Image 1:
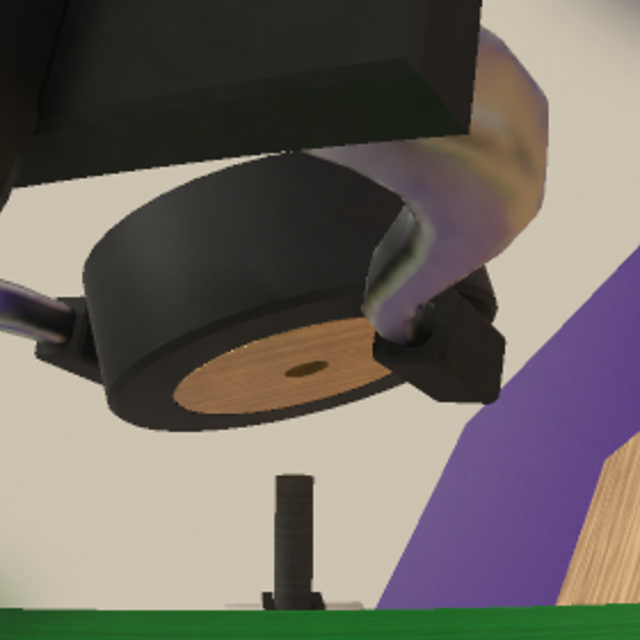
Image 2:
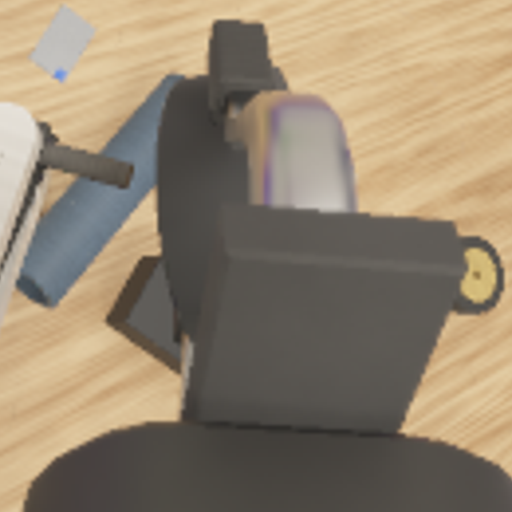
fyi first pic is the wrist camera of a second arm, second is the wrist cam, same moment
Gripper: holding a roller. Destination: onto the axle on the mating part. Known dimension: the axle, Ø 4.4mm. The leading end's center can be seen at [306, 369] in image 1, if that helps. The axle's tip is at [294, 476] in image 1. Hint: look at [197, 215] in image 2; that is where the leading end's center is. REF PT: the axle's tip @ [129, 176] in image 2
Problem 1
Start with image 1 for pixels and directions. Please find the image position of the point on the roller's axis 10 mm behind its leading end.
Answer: [284, 287]

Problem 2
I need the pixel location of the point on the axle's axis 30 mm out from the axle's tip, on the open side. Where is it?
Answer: [294, 214]

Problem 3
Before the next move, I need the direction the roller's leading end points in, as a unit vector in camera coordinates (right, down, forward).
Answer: [0.23, 0.95, -0.21]

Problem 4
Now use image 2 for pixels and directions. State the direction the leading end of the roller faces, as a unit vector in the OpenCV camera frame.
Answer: [-0.95, 0.11, 0.29]

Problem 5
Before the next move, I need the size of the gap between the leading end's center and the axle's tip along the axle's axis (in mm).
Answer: 12.3

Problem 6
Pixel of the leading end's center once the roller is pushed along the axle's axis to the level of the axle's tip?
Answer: [125, 194]

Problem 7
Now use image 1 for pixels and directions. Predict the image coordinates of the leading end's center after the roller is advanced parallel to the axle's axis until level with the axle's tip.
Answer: [305, 479]

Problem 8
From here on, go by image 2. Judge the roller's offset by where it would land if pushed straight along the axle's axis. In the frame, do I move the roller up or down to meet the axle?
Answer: up

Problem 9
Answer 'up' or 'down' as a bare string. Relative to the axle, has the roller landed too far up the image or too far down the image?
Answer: down

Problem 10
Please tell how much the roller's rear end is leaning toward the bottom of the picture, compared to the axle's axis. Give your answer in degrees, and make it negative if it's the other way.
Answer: -20.4

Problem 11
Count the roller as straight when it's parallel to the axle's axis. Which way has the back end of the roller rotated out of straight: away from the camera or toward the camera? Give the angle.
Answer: Toward the camera, 9.2°

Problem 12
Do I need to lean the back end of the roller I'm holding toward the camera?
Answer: No.
